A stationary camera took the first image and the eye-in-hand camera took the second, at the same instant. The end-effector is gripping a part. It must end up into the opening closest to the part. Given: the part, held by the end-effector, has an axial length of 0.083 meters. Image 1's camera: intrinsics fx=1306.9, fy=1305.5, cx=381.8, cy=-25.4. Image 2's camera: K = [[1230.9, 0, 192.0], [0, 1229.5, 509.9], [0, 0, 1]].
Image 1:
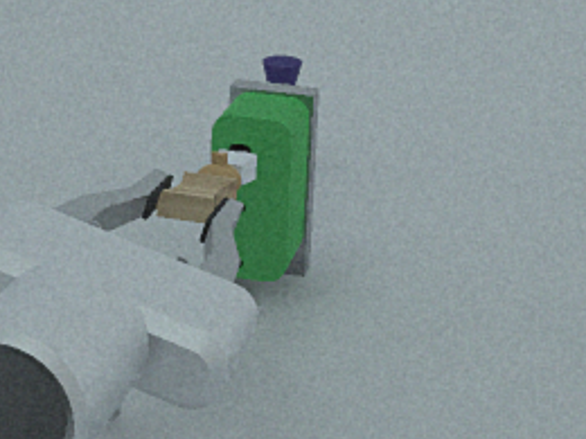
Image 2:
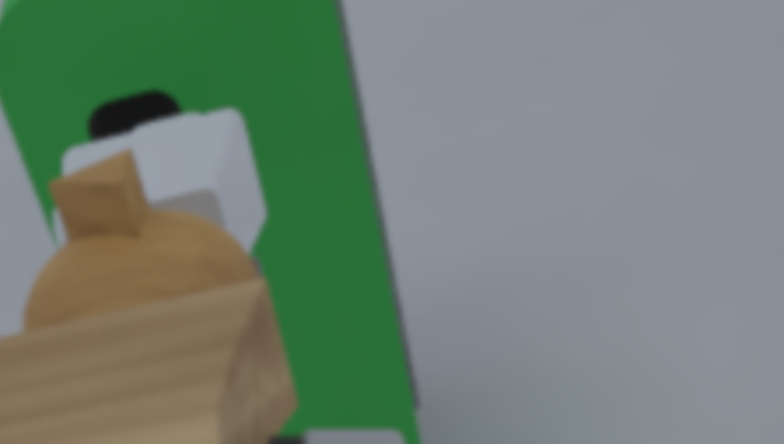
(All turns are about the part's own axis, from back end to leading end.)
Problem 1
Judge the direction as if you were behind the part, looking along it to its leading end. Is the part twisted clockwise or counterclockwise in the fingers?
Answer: Counterclockwise

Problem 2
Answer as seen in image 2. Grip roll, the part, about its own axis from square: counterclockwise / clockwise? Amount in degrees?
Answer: Counterclockwise, 15°

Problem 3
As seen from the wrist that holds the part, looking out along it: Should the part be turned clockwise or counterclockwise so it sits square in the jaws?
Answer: Clockwise

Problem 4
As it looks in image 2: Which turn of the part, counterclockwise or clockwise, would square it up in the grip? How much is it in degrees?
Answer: Clockwise, 15°
